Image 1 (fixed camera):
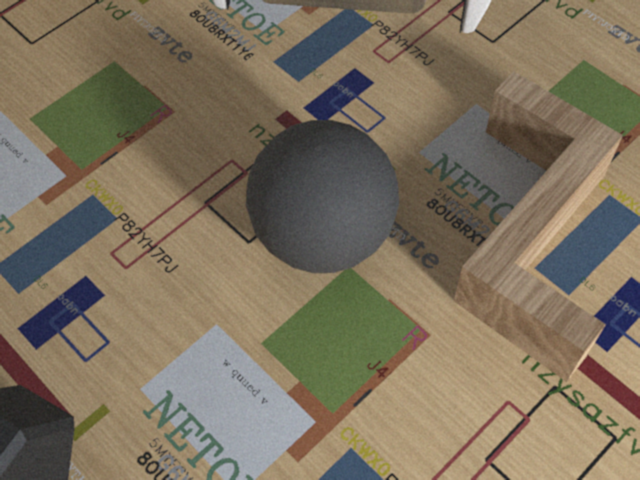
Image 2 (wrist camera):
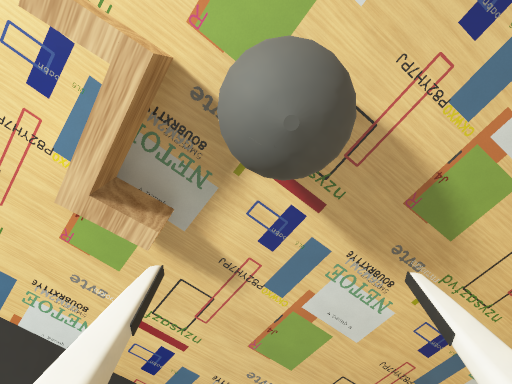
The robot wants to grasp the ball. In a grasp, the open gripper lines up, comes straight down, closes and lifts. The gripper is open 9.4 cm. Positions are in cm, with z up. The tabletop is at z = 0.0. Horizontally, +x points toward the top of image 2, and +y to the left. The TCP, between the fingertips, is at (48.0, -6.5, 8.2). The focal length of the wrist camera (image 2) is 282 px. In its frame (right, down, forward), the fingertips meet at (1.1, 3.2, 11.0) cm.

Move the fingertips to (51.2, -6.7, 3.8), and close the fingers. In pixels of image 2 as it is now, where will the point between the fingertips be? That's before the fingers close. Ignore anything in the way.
(284, 162)

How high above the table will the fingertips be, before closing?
3.8 cm

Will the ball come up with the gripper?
No

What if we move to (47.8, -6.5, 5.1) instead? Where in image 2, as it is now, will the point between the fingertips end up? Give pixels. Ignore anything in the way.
(279, 237)

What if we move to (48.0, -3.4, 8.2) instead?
(203, 271)

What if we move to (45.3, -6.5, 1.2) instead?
(275, 238)

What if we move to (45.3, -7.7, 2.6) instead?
(295, 250)
